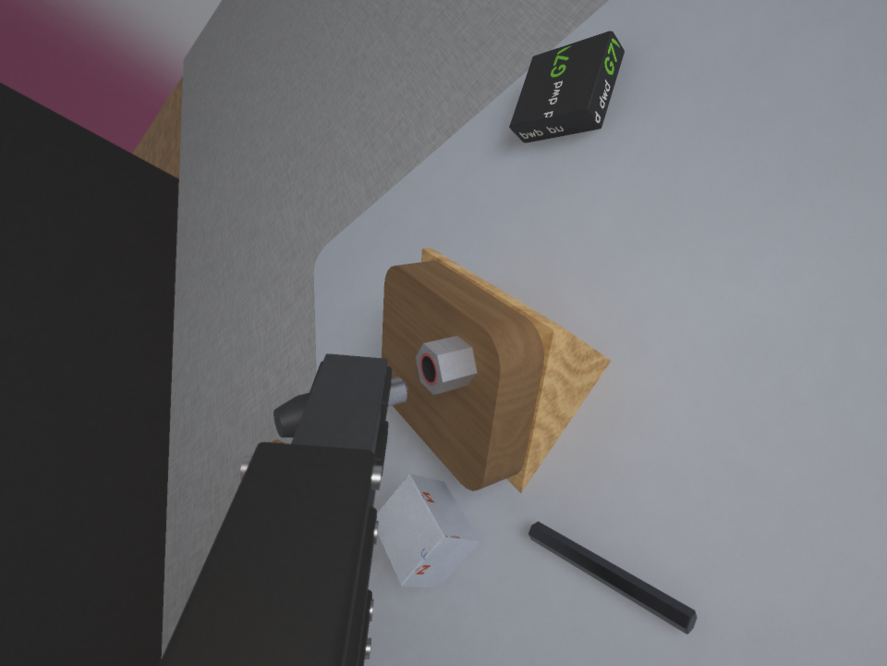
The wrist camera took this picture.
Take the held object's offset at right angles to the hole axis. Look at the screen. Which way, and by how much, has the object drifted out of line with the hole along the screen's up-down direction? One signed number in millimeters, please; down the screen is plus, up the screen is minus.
+4.1 mm
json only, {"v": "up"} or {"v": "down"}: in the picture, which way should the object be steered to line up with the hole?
{"v": "up"}
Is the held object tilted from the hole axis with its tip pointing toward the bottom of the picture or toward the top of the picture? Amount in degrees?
0°
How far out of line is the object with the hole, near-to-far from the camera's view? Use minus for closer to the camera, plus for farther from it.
+2.5 mm
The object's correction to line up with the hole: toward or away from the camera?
Toward
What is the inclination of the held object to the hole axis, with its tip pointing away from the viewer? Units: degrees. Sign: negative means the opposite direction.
0
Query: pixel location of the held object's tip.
[404, 388]
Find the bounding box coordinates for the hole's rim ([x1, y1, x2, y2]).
[421, 356, 435, 382]
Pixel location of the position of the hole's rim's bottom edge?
[431, 382]
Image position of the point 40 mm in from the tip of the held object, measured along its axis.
[281, 422]
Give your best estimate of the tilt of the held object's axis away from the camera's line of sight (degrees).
65°
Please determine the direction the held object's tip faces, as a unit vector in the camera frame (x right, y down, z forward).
[0.84, -0.19, 0.51]
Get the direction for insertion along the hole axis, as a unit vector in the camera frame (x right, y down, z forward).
[0.84, -0.18, 0.51]
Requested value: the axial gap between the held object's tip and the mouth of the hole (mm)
9.2 mm
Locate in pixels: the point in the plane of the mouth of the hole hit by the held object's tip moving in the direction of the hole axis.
[428, 382]
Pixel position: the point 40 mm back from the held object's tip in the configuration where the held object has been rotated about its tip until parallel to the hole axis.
[281, 421]
